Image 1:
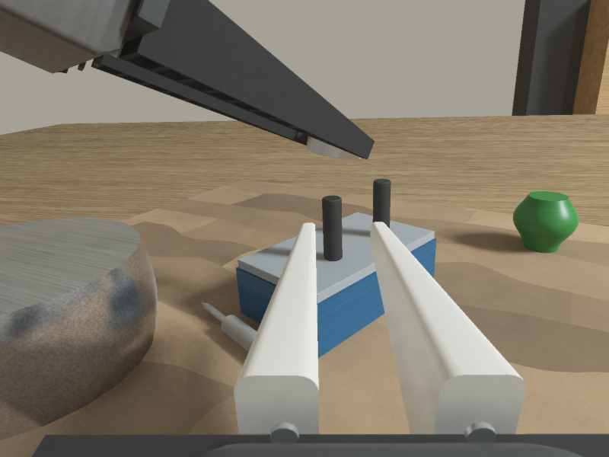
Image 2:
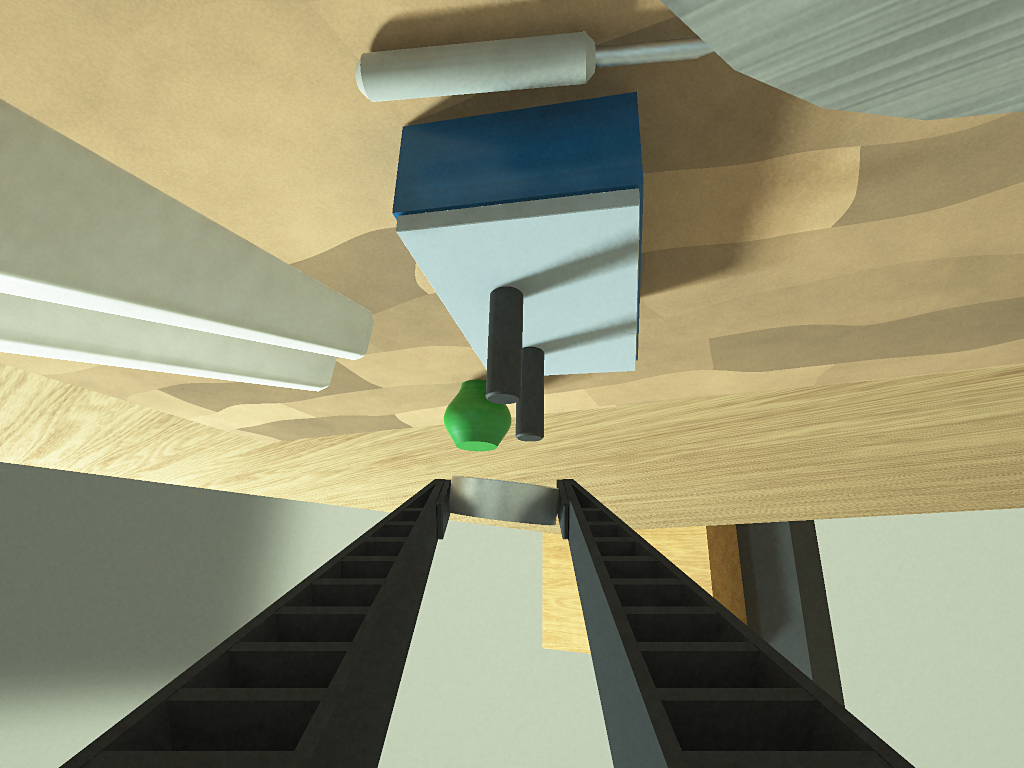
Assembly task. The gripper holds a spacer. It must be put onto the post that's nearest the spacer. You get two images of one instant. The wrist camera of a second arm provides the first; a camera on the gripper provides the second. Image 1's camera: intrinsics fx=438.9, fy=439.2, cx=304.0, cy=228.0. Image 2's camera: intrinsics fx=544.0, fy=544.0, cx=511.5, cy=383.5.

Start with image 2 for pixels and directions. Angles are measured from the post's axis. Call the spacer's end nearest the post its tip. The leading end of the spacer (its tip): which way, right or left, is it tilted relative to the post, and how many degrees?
Right, 5°

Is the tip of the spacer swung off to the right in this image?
Yes.

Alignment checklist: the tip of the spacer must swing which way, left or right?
left

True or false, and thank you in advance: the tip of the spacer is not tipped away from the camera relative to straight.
True

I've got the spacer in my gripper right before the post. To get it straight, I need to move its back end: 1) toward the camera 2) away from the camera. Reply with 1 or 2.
1

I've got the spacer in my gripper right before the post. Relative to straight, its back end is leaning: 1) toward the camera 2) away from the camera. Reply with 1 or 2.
2

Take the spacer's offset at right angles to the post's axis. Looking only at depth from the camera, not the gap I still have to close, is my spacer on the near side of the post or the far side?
It's on the far side.

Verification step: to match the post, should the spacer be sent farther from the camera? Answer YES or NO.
NO

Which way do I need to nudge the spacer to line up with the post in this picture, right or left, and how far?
Left, 1.2 mm
